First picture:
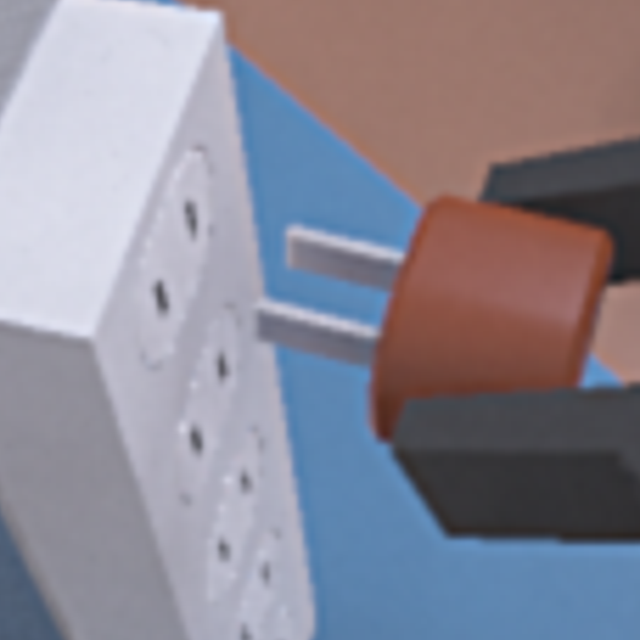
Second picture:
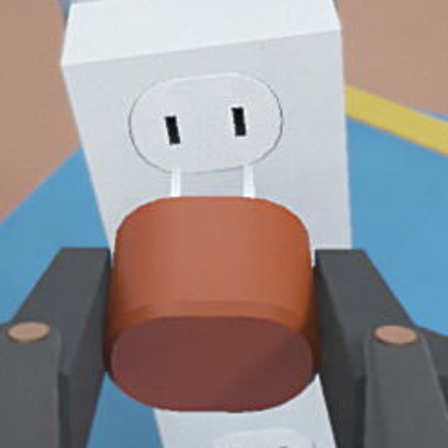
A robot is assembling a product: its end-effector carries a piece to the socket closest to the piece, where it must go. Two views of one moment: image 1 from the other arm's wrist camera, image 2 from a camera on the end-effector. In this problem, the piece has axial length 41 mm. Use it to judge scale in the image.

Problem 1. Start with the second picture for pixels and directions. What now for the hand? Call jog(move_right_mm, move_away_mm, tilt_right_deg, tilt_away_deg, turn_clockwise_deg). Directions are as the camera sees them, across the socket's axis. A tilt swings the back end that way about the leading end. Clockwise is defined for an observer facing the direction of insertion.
jog(-0.6, -2.1, 3, -2, -7)

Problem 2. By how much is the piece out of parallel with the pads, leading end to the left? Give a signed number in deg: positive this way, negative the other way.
0
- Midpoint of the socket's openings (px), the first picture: (176, 257)
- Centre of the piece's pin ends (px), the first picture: (271, 281)
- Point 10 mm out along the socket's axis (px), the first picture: (252, 271)
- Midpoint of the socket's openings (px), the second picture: (205, 126)
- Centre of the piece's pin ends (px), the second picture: (212, 176)
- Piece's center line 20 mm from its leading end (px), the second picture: (212, 260)
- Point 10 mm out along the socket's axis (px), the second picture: (208, 159)
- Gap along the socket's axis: 12.2 mm
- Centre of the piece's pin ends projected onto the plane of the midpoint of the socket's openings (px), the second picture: (209, 134)
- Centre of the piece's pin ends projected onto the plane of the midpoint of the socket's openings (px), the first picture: (179, 264)
